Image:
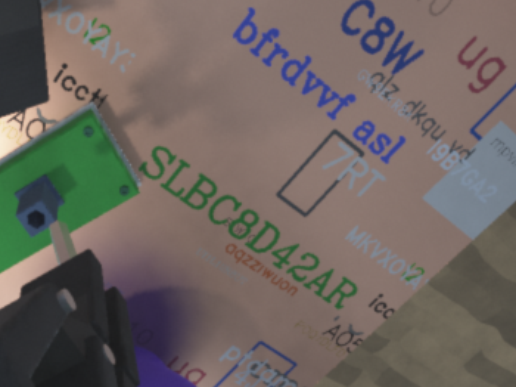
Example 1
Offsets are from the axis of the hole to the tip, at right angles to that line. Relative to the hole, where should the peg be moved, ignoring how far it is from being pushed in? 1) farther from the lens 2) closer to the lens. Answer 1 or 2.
1
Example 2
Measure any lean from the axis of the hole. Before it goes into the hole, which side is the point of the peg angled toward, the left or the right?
It's angled toward the left.
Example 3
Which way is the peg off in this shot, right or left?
It's off to the right.
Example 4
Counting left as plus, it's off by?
-9 mm
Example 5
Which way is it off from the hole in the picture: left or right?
Right
